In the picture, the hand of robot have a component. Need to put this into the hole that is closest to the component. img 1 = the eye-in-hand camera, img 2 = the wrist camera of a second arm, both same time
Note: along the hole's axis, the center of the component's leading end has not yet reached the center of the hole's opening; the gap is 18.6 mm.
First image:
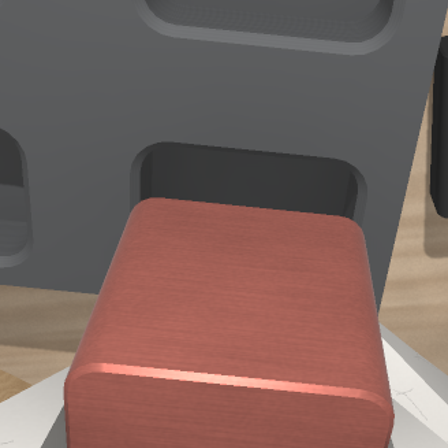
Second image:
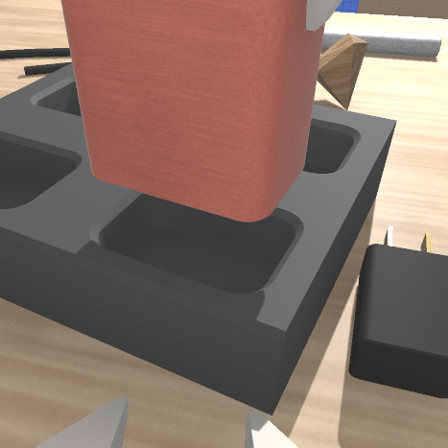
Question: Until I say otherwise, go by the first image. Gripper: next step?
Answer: It's lined up and straight, so slide it straight in.
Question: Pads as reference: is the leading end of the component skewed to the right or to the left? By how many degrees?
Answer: 0°
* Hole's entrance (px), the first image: (244, 224)
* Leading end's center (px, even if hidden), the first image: (242, 271)
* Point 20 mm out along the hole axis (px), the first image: (239, 274)
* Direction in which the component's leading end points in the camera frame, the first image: [0.05, -0.49, 0.87]
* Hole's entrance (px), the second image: (197, 227)
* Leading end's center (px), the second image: (198, 169)
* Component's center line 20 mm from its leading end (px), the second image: (197, 91)
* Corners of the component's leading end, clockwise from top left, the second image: (86, 176), (152, 126), (306, 163), (259, 227)
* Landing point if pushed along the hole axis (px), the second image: (199, 228)
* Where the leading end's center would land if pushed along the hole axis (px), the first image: (247, 225)
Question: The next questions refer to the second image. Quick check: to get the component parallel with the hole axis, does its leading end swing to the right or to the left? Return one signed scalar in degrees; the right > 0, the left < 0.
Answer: 0
